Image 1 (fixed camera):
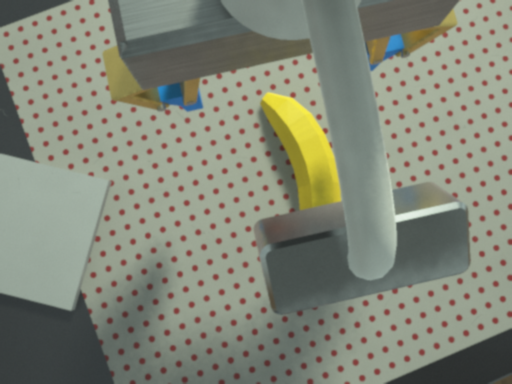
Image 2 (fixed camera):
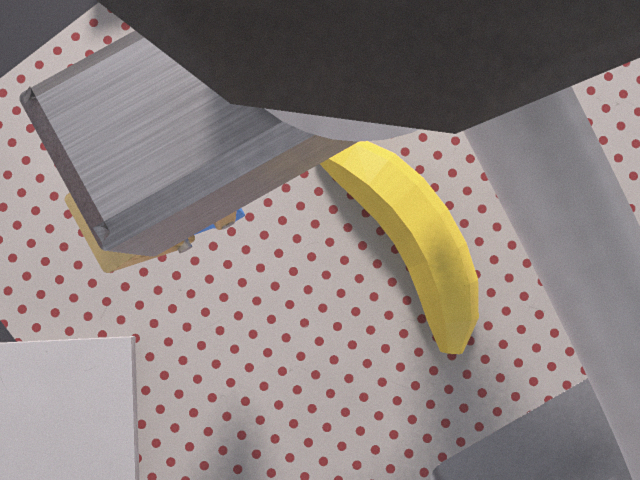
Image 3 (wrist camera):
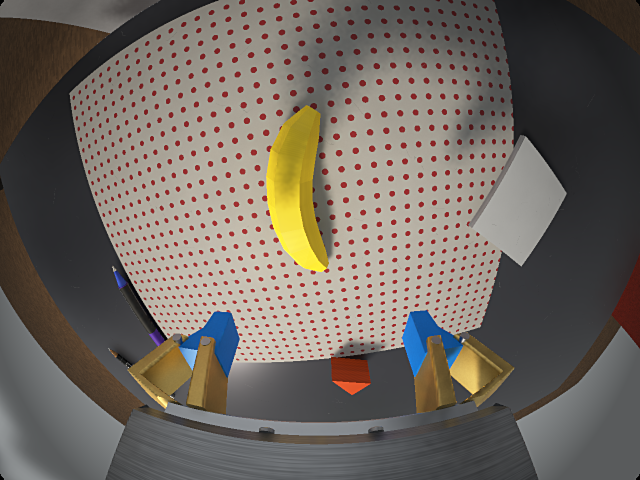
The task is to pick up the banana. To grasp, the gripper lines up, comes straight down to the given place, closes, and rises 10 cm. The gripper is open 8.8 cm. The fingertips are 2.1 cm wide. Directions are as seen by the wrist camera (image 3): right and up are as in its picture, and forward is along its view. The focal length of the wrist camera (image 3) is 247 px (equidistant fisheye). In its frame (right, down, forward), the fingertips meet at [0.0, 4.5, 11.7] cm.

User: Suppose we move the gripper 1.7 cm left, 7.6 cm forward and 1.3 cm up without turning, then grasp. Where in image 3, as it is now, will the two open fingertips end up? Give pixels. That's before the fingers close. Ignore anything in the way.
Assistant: [245, 279] and [353, 279]

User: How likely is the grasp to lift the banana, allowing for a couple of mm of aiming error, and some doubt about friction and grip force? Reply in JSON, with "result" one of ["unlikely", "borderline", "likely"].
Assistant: {"result": "unlikely"}

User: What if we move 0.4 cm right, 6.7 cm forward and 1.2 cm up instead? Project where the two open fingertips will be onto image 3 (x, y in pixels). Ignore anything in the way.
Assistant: [268, 282] and [382, 281]

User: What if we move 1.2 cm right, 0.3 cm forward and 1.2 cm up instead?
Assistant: [257, 304] and [425, 301]

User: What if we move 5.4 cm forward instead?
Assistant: [259, 302] and [381, 301]

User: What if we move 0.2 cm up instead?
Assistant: [235, 323] and [406, 322]
